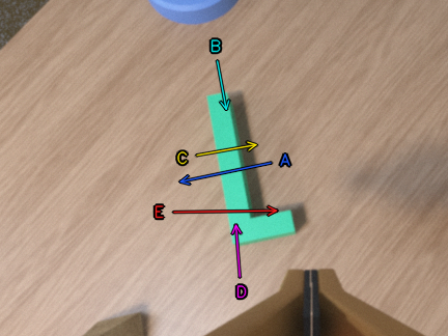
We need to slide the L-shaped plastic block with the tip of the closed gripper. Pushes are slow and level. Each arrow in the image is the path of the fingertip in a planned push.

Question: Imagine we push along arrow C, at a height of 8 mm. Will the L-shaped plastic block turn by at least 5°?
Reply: Yes
